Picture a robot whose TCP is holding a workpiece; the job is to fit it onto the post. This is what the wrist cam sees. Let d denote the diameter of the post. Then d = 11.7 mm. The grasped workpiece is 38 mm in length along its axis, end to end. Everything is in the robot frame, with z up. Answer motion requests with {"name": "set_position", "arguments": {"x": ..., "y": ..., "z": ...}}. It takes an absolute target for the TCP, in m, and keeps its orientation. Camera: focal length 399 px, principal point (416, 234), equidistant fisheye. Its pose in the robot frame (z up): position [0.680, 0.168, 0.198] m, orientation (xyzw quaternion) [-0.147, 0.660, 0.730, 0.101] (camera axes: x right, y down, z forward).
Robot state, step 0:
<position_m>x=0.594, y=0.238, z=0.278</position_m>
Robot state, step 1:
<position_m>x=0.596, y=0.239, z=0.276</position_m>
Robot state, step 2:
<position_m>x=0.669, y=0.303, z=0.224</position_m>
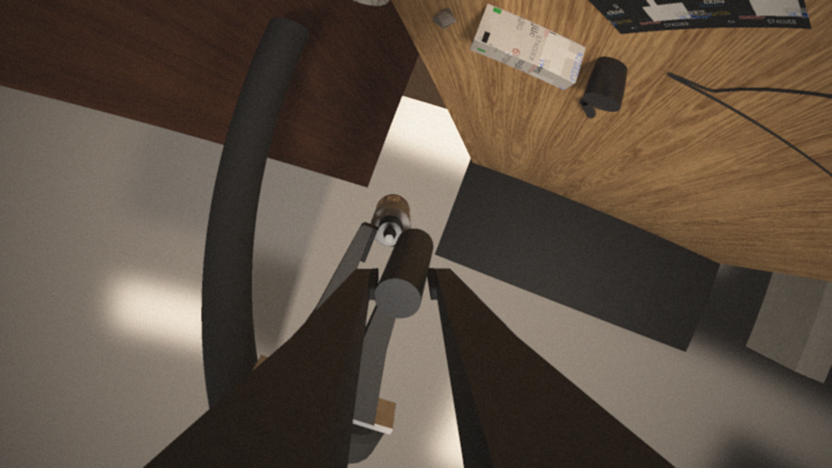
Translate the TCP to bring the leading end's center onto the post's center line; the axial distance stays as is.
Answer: {"name": "set_position", "arguments": {"x": 0.679, "y": 0.303, "z": 0.228}}

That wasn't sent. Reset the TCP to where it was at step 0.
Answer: {"name": "set_position", "arguments": {"x": 0.594, "y": 0.238, "z": 0.278}}
